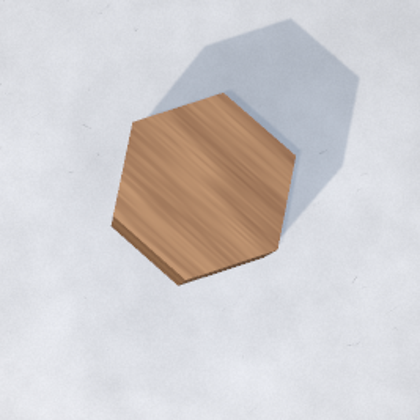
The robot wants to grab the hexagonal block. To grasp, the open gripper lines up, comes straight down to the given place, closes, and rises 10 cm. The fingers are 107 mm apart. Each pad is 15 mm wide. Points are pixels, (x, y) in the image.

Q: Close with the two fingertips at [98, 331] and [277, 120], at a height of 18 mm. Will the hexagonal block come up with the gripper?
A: Yes.
